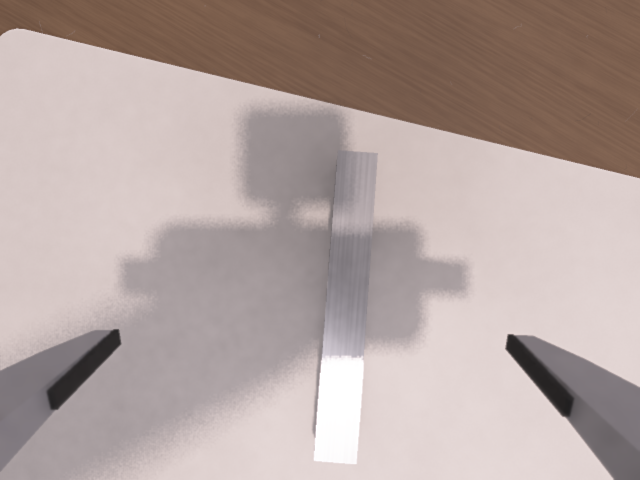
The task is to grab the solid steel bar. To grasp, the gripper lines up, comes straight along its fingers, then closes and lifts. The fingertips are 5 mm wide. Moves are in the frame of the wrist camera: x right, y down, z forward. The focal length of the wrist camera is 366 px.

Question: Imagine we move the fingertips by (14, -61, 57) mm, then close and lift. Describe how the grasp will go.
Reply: The fingers miss it, and close on air.
